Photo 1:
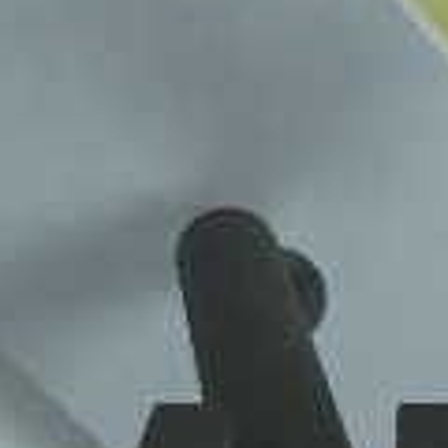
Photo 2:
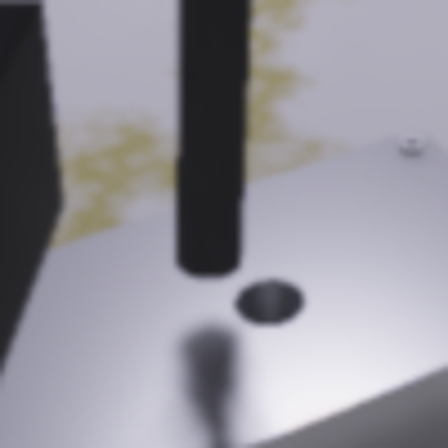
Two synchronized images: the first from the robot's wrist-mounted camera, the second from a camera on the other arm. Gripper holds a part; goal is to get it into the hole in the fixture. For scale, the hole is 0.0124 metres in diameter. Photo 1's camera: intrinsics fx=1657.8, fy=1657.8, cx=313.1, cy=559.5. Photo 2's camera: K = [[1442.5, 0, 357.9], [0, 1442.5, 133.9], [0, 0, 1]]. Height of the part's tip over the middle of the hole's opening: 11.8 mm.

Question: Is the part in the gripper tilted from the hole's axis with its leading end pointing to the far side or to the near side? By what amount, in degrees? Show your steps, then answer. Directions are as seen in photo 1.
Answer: Leading end at [227, 257]
30 mm back along its center line: [259, 373]
If it were straight, that would be at [221, 356]
The difference has a component of 16.9 px to the far side
At about 10.47 px/mm, that's 16.9 / 10.47 = 1.6 mm
Its rear end leans asin(1.6 / 30) = 3° that way, so its leading end points to the near side
Answer: Near side, 3 degrees
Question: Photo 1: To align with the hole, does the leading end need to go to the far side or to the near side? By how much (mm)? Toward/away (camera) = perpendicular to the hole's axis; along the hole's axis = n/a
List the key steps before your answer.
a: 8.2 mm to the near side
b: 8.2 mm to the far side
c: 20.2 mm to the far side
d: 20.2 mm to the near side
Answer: Photo 1: leading end at [227, 257], hole at [273, 298]
Photo 2: leading end at [208, 260], hole at [270, 302]
Let g be the gap along the axis, d the offset away from photo 1's camera, and s the offset to the right in photo 1
s ≈ -5.1 mm
In photo 1 it looks -4.3 mm out along the axis: 0.31 g + 0.95 d + 0.04 s = -4.3
In photo 2 it looks 7.5 mm out along the axis: 0.74 g - 0.24 d + 0.63 s = 7.5
Solving: g = 11.8 mm, d = -8.2 mm
Answer: b
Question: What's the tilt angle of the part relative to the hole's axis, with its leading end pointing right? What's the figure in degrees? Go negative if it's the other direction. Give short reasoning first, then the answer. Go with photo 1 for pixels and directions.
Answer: Leading end at [227, 257]
30 mm back along its center line: [259, 373]
If it were straight, that would be at [221, 356]
The difference has a component of 38.7 px right
At about 11.12 px/mm, that's 38.7 / 11.12 = 3.5 mm
Its rear end leans asin(3.5 / 30) = 7° that way, so its leading end points left
Answer: -7
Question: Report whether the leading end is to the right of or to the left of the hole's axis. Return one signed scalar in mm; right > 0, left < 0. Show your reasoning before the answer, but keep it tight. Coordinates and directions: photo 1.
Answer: Leading end at [227, 257], hole at [273, 298]
Gap along the axis ≈ 11.8 mm
Pushed straight in, it lands at [229, 226]
Its miss has a component of 45.2 px left
Scale that way ≈ 8.83 px/mm
Offset = 45.2 / 8.83 = 5.1 mm
Answer: -5.1
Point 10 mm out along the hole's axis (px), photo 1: [273, 327]
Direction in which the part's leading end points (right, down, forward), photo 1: [-0.14, -0.50, 0.85]
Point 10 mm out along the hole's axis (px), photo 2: [267, 257]
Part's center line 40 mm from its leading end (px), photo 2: [214, 42]
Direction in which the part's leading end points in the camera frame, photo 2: [-0.07, 0.86, 0.50]
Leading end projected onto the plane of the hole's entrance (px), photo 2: [214, 313]
